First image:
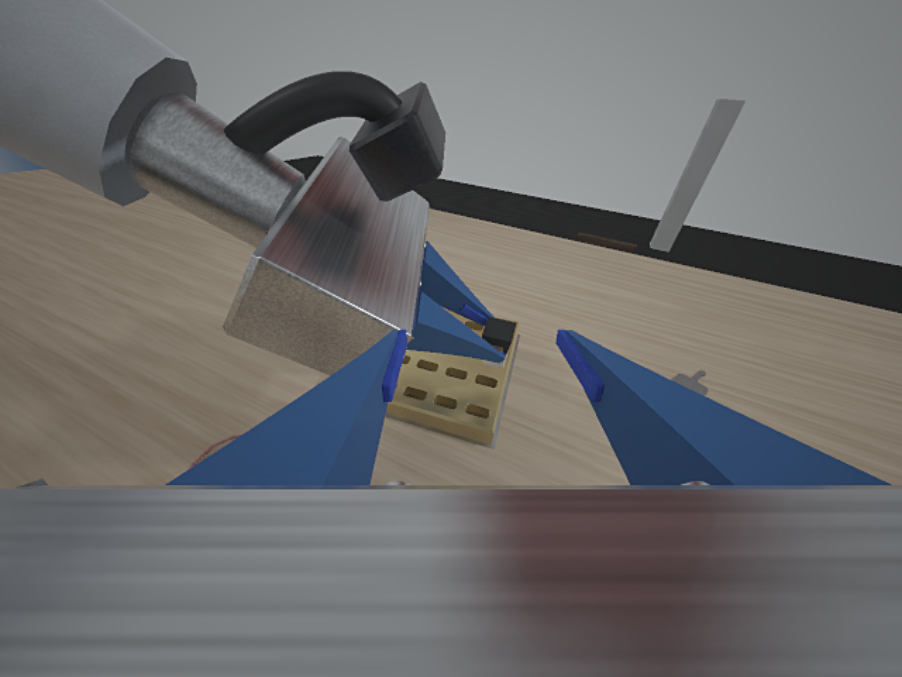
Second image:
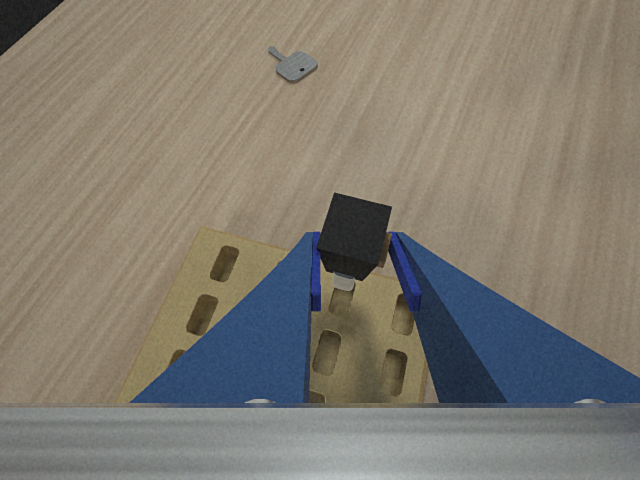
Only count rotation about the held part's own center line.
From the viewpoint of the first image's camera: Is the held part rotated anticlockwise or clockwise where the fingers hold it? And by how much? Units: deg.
16.3° clockwise

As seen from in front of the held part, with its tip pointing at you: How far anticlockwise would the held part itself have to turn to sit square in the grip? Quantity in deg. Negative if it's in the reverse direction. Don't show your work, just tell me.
-16.3

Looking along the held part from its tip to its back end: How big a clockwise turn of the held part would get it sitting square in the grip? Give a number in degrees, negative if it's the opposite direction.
16.3

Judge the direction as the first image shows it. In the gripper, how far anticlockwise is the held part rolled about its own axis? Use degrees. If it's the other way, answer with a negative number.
-16.3
